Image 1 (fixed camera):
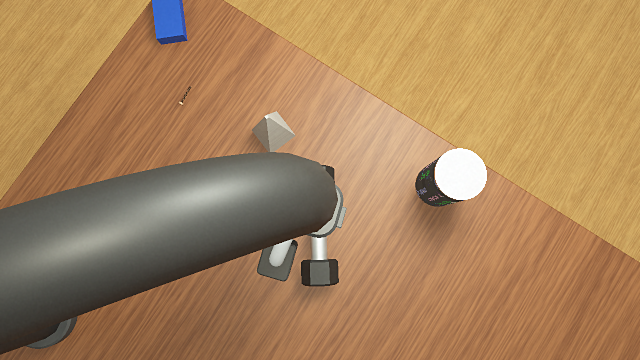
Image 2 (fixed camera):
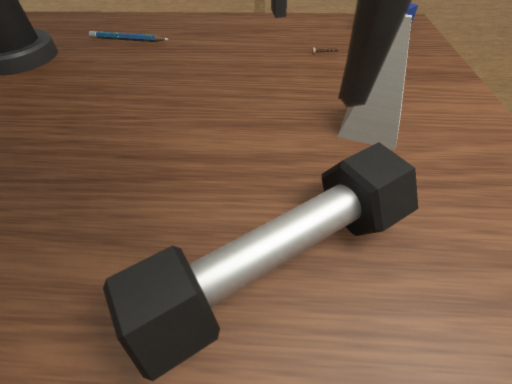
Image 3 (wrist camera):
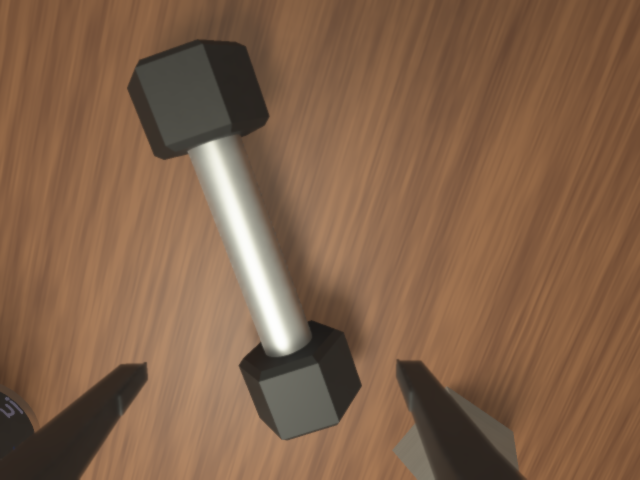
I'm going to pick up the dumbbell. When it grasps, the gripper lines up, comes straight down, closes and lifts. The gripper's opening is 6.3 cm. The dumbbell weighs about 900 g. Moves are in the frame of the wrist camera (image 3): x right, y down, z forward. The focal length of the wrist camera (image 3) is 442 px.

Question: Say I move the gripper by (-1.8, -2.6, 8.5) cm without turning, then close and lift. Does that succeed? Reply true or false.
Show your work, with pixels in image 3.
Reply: Open fingertips: (181, 255) and (323, 254)
Their height above the table: 3.1 cm
Way in: clear.
The fingers overlap it by 0.4 cm from their tips.
They meet a corner or a slope.
That's too steep for friction to hold.
Answer: false

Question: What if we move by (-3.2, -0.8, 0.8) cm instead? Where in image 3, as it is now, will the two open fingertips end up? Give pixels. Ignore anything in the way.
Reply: (40, 333) and (273, 331)

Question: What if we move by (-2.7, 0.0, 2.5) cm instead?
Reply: (92, 346) and (297, 344)

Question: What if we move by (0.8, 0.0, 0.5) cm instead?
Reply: (183, 364) and (421, 362)

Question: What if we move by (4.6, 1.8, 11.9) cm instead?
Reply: (324, 337) and (444, 336)
